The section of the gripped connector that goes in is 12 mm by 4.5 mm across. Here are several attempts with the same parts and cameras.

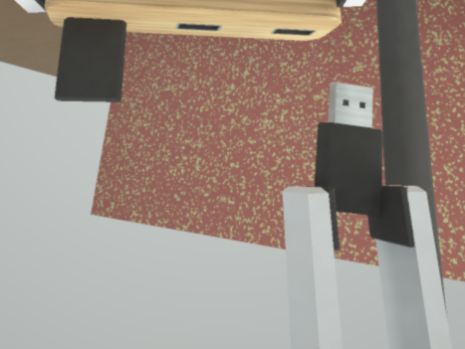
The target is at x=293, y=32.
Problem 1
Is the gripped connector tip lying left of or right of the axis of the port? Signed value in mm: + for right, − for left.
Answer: 16.3

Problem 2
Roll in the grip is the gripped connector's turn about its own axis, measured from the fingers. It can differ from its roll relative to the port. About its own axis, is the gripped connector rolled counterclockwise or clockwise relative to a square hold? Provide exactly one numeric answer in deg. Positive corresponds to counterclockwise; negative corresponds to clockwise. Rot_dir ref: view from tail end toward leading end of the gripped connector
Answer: 0

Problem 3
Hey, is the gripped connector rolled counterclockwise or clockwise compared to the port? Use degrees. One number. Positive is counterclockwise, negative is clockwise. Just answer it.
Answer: 0

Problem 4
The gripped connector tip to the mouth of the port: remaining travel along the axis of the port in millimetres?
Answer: 18.0 mm

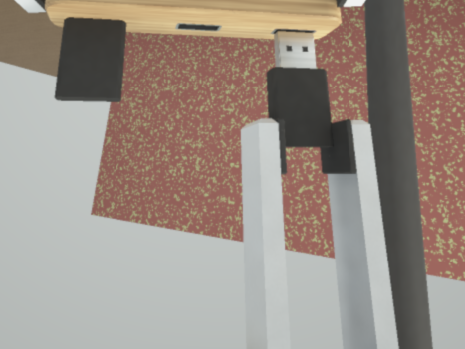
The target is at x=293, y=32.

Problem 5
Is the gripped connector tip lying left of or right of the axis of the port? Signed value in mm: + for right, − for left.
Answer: 0.0

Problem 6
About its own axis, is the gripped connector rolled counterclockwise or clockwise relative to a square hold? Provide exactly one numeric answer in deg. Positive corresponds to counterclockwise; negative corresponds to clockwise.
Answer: 0

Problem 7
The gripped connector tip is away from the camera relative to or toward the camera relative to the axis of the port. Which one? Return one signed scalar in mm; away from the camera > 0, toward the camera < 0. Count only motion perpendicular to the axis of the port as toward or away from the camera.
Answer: 0.0

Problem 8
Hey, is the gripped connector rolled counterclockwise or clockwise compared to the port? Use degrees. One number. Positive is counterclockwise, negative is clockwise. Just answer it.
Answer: 0

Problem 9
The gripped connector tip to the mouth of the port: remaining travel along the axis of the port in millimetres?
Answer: 0.4 mm

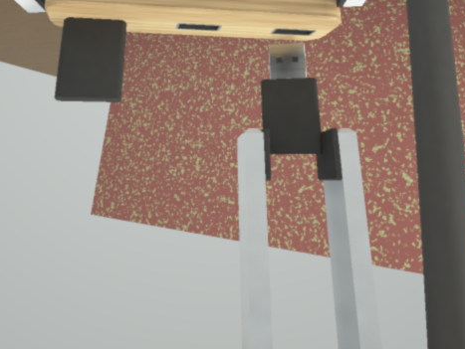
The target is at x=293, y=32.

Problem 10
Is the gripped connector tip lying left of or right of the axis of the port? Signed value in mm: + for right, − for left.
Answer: -2.5

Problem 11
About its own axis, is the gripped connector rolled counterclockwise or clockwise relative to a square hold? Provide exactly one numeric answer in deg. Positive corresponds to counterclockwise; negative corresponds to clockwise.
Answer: 13

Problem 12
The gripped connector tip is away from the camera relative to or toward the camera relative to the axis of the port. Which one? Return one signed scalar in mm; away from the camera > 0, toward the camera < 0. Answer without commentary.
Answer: 7.1

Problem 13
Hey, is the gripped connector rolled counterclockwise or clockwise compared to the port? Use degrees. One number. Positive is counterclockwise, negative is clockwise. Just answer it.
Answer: 20

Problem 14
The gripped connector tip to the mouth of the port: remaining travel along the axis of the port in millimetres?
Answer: 2.1 mm

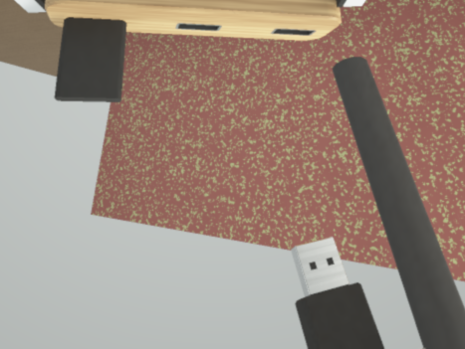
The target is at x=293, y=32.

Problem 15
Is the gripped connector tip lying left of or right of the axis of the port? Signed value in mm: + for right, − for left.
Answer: 0.9

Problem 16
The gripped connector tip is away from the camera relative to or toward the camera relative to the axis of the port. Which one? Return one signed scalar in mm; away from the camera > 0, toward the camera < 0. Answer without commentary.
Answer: 5.6

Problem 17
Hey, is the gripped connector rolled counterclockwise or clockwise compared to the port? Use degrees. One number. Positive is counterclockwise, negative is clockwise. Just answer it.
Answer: -1

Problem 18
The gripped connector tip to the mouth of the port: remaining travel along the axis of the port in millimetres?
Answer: 61.2 mm

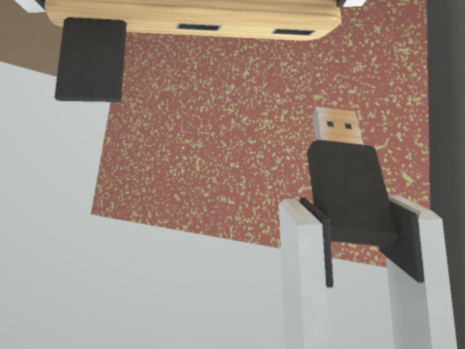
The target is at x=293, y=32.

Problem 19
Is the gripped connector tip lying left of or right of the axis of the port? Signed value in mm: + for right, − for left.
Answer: 10.1

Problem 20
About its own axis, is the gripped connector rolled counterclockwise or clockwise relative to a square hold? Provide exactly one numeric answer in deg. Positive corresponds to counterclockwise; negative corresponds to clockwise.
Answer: -6

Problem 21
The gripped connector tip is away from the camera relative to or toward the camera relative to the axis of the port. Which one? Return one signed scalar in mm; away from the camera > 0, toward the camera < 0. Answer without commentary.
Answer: -1.5

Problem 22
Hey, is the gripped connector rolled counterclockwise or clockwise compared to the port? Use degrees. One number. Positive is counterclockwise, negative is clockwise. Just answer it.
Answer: 2

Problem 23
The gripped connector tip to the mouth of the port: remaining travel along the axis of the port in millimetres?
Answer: 26.2 mm

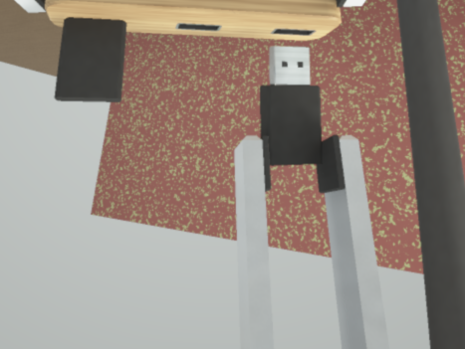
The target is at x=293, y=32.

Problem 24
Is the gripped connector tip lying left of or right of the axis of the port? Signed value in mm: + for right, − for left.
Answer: -1.6

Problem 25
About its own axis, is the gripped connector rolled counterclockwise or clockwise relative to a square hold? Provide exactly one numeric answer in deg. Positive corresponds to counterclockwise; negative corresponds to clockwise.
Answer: -11

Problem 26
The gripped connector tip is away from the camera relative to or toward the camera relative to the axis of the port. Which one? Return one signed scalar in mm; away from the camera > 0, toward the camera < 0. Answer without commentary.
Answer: -1.7

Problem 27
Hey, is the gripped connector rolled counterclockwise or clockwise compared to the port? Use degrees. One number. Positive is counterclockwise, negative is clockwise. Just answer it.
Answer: -4

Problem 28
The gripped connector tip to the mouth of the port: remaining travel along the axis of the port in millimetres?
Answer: 5.3 mm

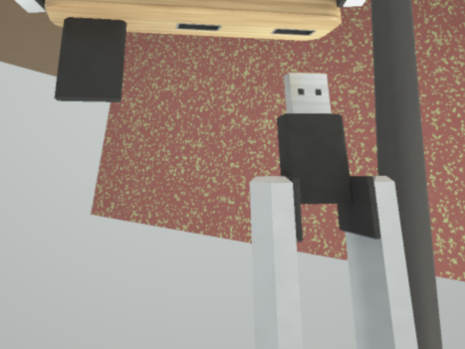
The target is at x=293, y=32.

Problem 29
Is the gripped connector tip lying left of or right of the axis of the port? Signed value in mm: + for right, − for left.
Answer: 2.6

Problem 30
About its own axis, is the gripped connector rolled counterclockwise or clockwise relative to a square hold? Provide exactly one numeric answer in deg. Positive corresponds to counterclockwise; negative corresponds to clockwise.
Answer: 0

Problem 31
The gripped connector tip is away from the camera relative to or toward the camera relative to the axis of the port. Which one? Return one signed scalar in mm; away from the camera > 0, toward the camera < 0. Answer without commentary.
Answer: -6.5

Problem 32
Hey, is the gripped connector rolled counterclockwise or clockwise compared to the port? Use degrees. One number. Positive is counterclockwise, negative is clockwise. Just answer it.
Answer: 0

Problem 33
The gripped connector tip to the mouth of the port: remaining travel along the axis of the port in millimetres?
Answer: 15.3 mm

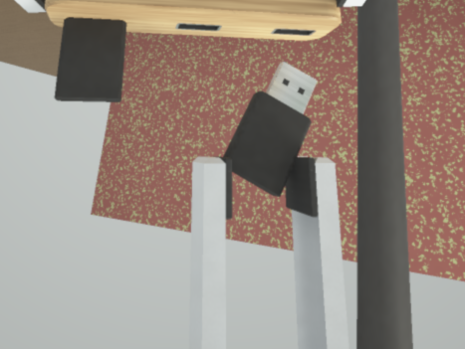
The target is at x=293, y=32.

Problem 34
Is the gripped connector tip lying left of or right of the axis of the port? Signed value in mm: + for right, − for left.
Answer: 0.6

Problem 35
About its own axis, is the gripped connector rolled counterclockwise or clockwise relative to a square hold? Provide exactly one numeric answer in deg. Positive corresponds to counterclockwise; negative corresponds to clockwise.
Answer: 0

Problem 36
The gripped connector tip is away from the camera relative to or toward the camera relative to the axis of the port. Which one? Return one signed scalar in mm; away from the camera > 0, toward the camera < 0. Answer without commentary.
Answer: -2.1

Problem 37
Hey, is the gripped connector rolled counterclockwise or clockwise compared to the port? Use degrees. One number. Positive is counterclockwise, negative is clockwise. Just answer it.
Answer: 0

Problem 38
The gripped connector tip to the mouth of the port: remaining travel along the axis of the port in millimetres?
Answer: 13.6 mm
